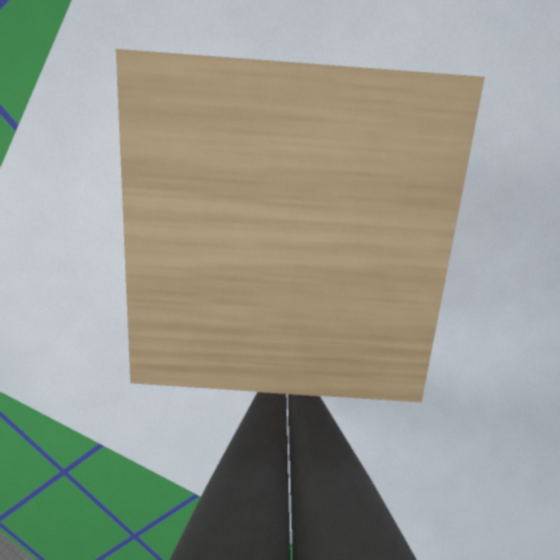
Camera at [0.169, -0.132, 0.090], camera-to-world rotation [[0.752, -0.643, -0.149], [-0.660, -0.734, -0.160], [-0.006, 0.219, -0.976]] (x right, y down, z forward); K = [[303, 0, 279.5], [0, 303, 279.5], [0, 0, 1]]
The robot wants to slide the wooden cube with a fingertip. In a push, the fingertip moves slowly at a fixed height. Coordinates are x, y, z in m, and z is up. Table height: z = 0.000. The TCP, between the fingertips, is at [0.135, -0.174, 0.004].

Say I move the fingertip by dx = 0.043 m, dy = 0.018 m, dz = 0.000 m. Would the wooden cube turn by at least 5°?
Yes

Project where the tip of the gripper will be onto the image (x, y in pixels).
[359, 256]

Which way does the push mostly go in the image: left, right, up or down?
up

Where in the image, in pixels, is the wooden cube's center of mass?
[285, 235]
